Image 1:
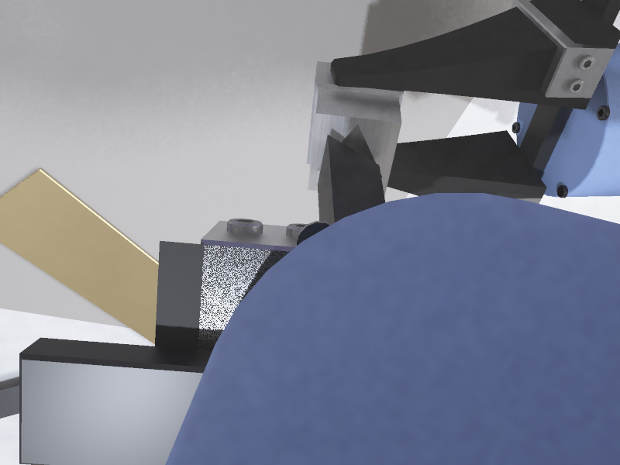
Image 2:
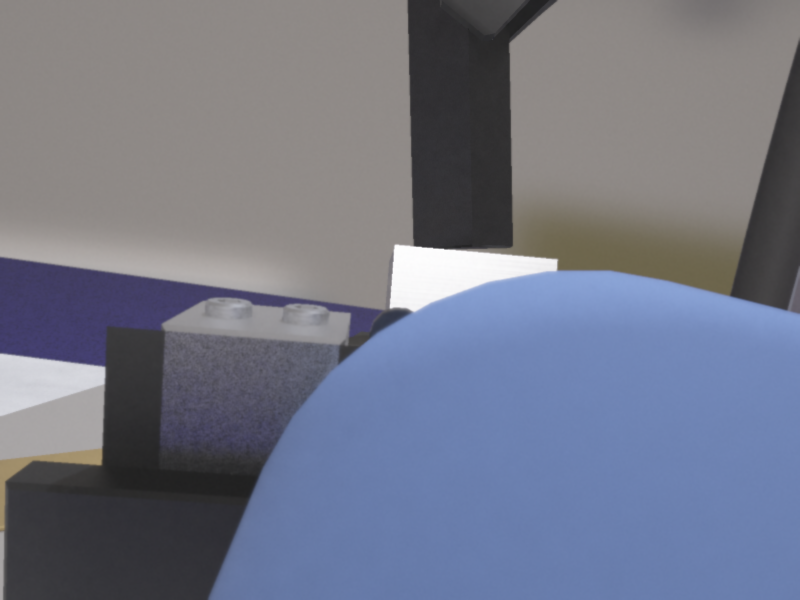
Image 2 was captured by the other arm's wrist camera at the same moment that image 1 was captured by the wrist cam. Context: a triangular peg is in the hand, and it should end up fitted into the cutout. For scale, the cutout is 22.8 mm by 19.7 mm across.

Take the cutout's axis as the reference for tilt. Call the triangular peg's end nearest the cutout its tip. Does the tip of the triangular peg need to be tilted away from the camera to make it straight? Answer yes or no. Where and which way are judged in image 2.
no
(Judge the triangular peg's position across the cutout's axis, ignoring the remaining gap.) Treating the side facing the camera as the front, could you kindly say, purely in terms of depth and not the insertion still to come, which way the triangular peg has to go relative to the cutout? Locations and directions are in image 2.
Toward the front
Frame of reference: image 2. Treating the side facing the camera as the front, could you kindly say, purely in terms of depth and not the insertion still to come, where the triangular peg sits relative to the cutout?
Behind it
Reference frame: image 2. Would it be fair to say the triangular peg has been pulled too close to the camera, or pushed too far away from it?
pushed
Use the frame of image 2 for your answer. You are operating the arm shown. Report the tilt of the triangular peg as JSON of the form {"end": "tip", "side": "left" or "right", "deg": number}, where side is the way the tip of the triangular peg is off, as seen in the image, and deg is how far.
{"end": "tip", "side": "right", "deg": 6}
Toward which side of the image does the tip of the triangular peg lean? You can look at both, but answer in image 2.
Right
